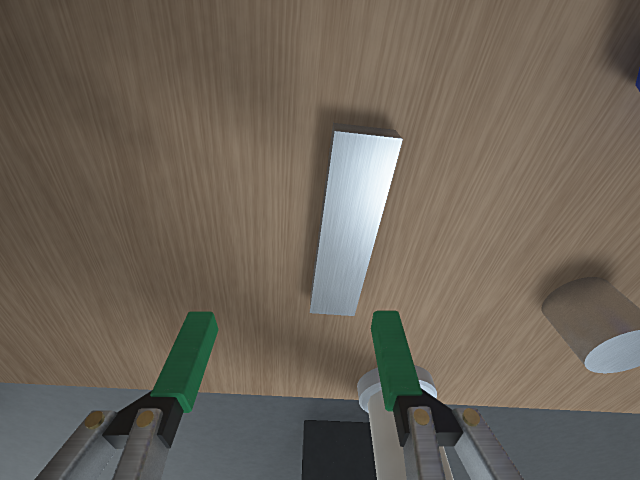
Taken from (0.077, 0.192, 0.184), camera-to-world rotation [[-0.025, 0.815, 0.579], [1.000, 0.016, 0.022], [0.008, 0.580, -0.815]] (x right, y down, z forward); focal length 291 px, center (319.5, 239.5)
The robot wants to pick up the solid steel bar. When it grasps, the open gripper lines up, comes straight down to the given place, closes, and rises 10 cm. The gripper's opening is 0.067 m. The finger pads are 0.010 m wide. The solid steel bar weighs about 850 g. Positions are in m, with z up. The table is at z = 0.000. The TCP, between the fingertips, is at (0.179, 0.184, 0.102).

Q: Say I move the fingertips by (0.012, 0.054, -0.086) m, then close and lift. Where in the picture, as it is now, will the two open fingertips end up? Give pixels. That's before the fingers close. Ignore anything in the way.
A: (332, 233) and (427, 233)

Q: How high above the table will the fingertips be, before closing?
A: 0.016 m

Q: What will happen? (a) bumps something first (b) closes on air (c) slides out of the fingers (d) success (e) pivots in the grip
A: a
